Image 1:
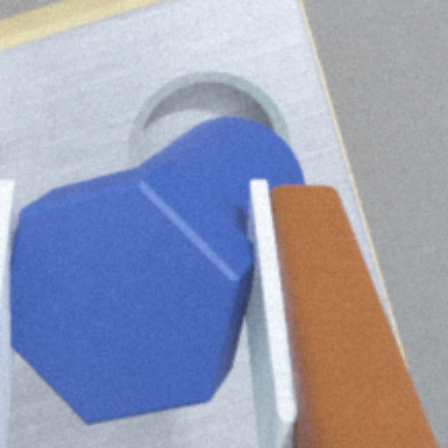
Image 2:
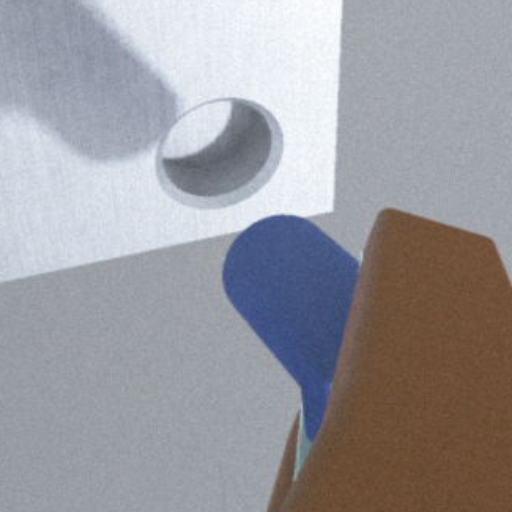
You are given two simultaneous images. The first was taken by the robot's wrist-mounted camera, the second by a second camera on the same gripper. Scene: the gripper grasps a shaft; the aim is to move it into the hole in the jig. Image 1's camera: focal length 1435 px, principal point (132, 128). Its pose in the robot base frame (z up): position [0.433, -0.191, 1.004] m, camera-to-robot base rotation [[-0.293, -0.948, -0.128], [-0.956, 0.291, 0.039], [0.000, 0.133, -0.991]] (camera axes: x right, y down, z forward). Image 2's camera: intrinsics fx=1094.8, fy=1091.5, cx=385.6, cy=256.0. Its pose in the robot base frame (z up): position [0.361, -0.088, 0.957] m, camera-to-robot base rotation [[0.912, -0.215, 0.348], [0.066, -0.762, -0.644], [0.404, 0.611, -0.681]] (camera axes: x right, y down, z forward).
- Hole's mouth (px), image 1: (209, 152)
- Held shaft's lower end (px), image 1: (232, 189)
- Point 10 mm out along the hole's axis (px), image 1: (213, 164)
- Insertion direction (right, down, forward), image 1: [0.00, -0.13, 0.99]
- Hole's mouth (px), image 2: (220, 155)
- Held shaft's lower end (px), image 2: (278, 268)
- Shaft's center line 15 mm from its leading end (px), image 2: (316, 307)
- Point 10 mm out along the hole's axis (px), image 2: (240, 190)
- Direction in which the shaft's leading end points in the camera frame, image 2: [-0.43, -0.34, 0.84]
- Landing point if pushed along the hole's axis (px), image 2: (219, 161)
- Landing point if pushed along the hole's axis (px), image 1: (217, 152)

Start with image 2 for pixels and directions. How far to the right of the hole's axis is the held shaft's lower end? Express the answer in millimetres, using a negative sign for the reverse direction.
-0.7

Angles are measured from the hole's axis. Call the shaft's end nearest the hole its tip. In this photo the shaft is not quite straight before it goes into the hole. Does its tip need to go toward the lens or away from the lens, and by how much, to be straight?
Toward the lens, 16.2°

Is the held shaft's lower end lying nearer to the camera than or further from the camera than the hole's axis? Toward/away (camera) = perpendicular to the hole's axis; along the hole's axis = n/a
Further

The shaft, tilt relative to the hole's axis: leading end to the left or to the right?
Left

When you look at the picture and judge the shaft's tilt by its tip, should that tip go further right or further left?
The tip should go further right.

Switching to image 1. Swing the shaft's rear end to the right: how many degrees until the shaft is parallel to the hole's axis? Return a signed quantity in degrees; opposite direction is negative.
17.6

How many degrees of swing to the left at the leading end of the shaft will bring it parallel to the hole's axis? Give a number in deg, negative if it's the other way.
17.6

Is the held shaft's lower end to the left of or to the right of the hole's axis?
Right
